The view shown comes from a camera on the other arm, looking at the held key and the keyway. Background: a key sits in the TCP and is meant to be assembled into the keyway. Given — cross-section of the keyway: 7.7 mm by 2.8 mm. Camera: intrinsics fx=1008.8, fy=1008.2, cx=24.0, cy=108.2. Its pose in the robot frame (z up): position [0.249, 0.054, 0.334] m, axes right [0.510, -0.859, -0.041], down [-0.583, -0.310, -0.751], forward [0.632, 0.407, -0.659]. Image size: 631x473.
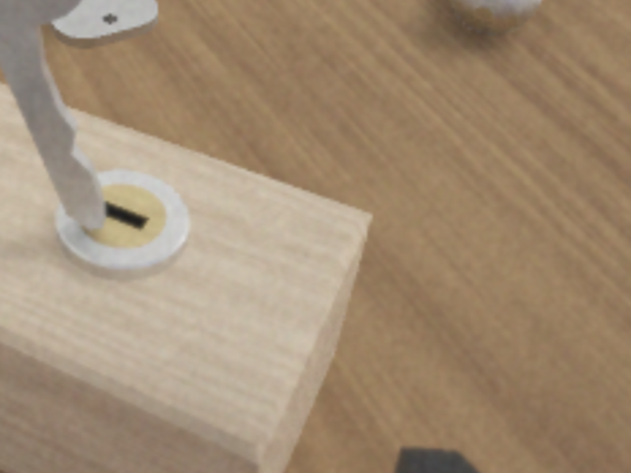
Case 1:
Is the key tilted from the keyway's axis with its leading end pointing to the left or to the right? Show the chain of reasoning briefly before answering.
Leading end at (97, 223)
30 mm back along its center line: (23, 50)
If it were straight, that would be at (99, 61)
The difference has a component of 77.7 px to the left
At about 7.84 px/mm, that's 77.7 / 7.84 = 9.9 mm
Its tail end leans asin(9.9 / 30) = 19° that way, so its leading end points to the right
Answer: right

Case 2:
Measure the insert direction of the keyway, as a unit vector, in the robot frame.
[0.00, 0.00, -1.00]

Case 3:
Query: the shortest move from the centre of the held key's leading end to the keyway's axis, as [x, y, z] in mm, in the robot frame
[4.1, -2.0, 0.0]

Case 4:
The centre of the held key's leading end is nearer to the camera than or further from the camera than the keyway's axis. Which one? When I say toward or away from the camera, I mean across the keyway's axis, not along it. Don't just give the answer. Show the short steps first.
Leading end at (97, 223), keyway at (122, 215)
Gap along the axis ≈ 1.1 mm
Pushed straight in, it lands at (97, 228)
Its miss has a component of 14.3 px nearer to the camera
Scale that way ≈ 5.1 px/mm
Offset = 14.3 / 5.1 = 2.8 mm
Answer: nearer

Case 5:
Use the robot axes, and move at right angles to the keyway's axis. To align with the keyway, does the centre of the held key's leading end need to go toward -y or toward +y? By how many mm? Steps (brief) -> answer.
Move to the right ≈ 3.6 mm, along [0.44, -0.90, 0.00]
Move further from the camera ≈ 2.8 mm, along [0.90, 0.44, 0.00]
y: 3.6 × -0.9 + 2.8 × 0.44 = -2.0 mm
Answer: -y, 2.0 mm

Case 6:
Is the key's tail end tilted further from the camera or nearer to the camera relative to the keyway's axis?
further

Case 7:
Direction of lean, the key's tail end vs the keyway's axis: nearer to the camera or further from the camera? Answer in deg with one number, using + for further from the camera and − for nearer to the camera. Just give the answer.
9

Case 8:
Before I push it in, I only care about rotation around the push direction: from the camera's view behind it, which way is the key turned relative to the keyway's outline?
Counterclockwise

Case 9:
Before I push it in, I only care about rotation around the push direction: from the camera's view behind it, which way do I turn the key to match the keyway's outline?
Clockwise

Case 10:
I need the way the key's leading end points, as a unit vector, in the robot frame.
[0.01, -0.36, -0.93]
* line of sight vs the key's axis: 54 deg
